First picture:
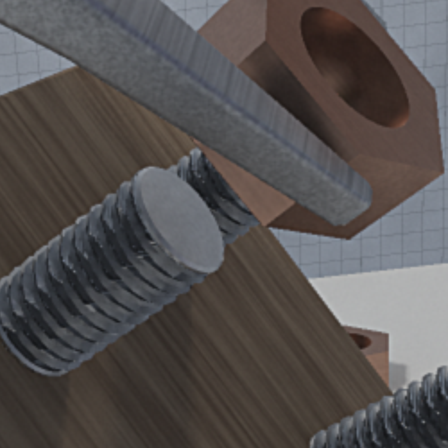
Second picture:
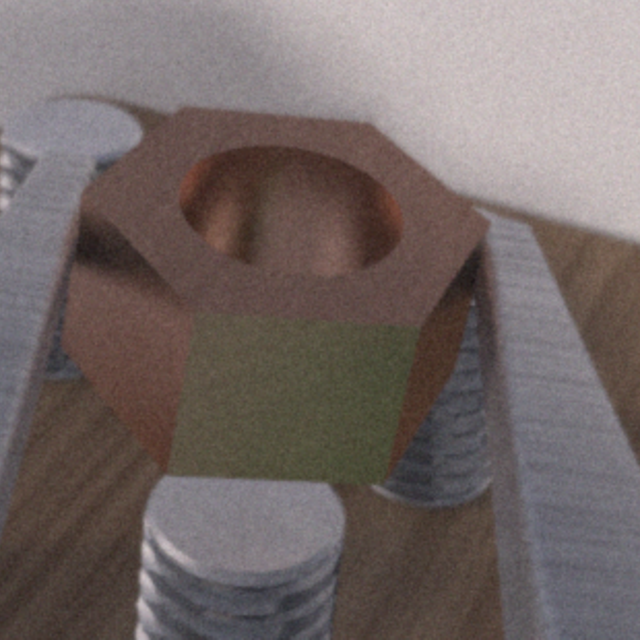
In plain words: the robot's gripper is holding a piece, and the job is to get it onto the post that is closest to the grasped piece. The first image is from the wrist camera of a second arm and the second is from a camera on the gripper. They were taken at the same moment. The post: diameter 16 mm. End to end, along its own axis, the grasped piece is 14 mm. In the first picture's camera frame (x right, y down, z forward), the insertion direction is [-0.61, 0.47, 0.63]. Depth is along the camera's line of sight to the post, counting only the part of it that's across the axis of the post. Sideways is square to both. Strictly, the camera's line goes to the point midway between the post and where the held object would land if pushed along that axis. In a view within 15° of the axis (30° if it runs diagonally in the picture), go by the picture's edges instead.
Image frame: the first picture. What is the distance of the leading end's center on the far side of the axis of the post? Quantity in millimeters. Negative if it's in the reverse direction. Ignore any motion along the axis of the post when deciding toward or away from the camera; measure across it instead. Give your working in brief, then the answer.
The first picture: leading end at (265, 141), post at (182, 216)
The second picture: leading end at (262, 360), post at (246, 507)
Let g be the gap along the axis, d the offset away from the first picture's camera, and s the offset downward in the first picture
s ≈ -1.4 mm
In the first picture it looks 12.5 mm out along the axis: 0.9 g + 0.45 d = 12.5
In the second picture it looks 0.0 mm across the axis (right is positive): -0.93 d + 0.37 s = 0.0
Solving: g = 14.2 mm, d = -0.6 mm
So: -0.6

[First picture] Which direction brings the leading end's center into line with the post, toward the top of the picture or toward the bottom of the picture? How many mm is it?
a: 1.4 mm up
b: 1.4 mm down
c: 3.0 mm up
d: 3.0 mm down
b

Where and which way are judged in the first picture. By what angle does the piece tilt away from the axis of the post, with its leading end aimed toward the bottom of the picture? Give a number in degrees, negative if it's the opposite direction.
+3

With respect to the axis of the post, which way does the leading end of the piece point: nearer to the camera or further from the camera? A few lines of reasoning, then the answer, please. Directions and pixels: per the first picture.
If it were straight, the piece would be seen about 68° from end-on
It's seen about 63° from end-on
Its back end leans 68 - 63 = 5° nearer to the camera, so its leading end points further from the camera
So: Further

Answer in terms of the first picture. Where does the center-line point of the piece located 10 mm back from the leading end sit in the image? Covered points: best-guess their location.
(330, 87)

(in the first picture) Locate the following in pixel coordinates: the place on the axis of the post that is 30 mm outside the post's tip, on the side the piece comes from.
(389, 64)

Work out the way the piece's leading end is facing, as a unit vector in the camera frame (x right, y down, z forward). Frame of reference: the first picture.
[-0.53, 0.47, 0.71]

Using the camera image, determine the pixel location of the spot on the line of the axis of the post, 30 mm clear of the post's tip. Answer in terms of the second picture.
(281, 160)

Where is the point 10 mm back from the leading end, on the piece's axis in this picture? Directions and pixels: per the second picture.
(283, 248)

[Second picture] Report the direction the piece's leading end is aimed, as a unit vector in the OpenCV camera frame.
[-0.19, 0.91, 0.37]

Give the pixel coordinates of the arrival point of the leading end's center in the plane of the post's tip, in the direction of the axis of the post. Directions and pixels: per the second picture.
(246, 520)

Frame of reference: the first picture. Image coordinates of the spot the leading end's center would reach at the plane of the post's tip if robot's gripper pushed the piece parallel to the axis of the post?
(174, 209)

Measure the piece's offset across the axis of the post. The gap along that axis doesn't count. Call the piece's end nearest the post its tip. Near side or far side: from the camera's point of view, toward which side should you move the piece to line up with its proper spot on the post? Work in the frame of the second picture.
Far side
